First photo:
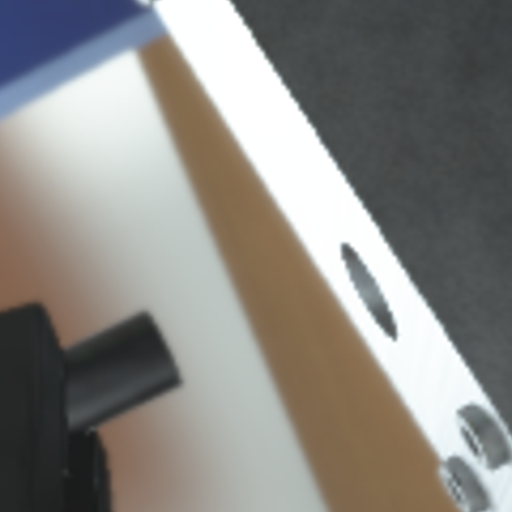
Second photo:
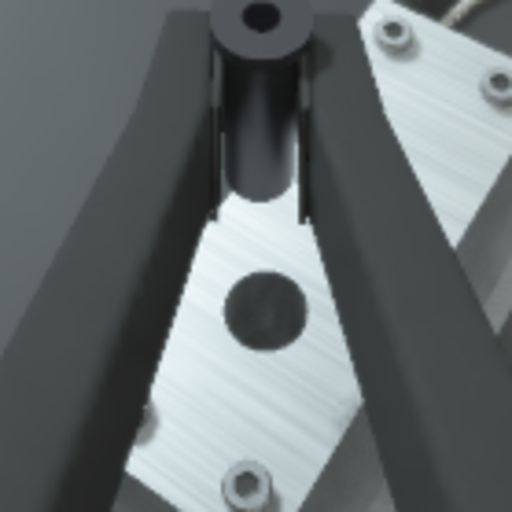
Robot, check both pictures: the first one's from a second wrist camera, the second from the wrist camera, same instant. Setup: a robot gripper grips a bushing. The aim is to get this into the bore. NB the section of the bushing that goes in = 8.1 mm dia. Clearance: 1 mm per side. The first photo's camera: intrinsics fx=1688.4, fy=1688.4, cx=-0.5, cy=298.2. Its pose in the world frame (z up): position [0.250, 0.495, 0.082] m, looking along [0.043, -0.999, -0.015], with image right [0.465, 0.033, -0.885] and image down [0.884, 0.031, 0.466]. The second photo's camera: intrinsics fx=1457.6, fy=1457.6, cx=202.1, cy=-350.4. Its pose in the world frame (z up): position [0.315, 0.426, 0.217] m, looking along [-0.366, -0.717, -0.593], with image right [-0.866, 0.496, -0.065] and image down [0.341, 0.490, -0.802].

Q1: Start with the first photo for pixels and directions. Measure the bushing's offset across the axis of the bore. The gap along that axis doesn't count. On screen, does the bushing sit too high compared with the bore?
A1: Yes
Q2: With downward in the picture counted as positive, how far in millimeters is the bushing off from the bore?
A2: -4 mm
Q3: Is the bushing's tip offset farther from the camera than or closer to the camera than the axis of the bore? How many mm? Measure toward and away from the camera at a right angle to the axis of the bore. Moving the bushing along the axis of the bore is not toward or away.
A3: farther, 5 mm
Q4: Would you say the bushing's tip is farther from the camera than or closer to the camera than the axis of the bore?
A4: farther
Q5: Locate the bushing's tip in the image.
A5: [163, 347]
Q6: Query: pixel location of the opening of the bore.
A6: [368, 290]
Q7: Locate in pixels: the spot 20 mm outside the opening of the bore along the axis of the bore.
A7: [173, 394]
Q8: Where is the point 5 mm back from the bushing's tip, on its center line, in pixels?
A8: [115, 370]
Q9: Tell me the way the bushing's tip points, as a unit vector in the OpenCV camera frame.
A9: [0.90, -0.43, 0.04]
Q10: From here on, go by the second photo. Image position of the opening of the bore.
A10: [265, 310]
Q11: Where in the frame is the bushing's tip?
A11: [259, 171]
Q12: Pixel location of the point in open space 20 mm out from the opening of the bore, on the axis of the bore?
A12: [258, 214]
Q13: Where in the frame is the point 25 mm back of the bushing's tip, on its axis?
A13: [261, 31]
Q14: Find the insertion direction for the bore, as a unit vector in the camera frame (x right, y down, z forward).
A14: [0.07, 0.80, 0.59]
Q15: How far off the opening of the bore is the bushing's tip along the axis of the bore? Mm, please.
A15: 18 mm
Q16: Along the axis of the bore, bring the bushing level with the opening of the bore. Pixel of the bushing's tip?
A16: [265, 258]
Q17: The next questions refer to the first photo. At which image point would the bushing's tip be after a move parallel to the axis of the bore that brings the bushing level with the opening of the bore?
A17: [336, 256]
